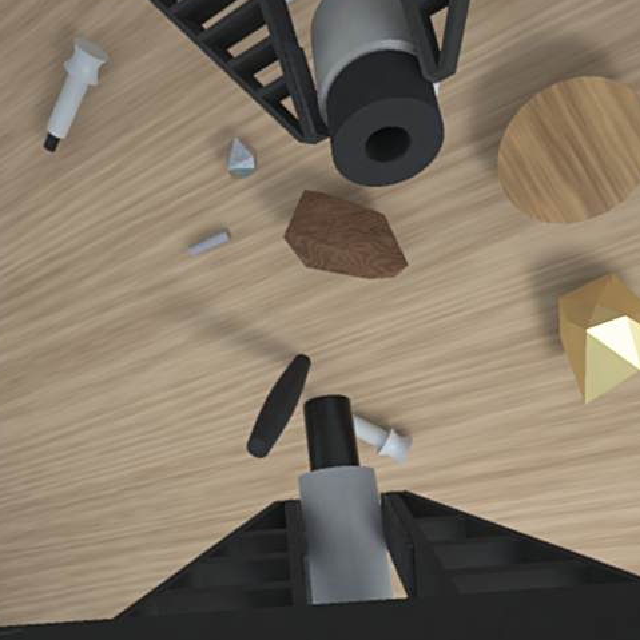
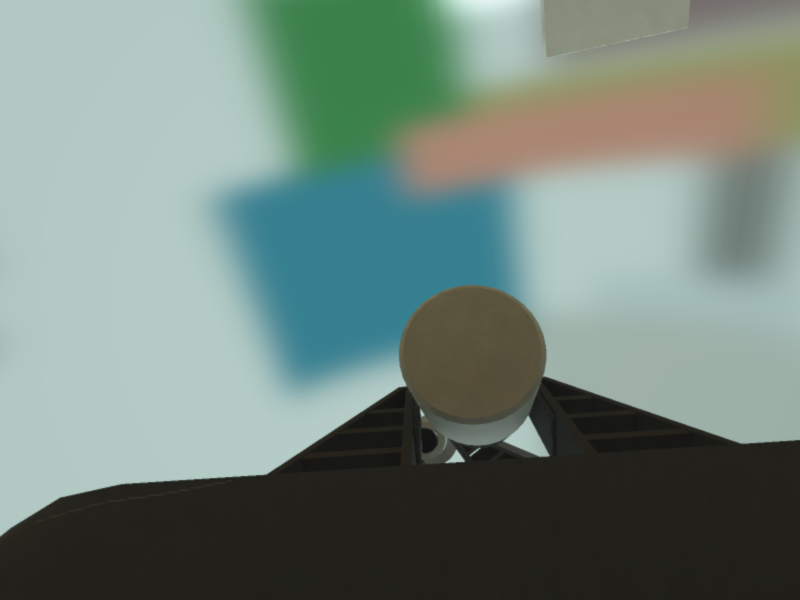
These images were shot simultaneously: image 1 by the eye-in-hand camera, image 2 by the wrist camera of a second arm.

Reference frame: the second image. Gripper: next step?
Tilt the gripped piece's tail end 3 deg right and 9 deg down in the image, pivoting on its leading end. Shift the gripped piece 20.2 mm right and 1.4 mm up in the image. Then slide it straight in.
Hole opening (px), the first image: (387, 145)
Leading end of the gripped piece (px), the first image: (326, 402)
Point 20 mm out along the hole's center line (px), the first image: (400, 216)
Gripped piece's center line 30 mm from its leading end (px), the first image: (348, 567)
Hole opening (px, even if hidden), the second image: (476, 401)
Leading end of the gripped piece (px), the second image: (424, 440)
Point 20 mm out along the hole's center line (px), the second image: (478, 416)
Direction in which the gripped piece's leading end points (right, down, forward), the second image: [-0.11, -0.28, -0.95]
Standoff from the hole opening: 54.5 mm
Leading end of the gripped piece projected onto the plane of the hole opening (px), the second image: (399, 409)
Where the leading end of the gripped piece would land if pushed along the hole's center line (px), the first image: (305, 189)
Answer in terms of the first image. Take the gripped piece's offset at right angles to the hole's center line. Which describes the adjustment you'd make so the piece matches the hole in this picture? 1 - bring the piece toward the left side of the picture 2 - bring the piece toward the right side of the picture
2
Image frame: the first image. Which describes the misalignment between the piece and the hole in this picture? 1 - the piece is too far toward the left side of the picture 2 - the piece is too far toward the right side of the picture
1
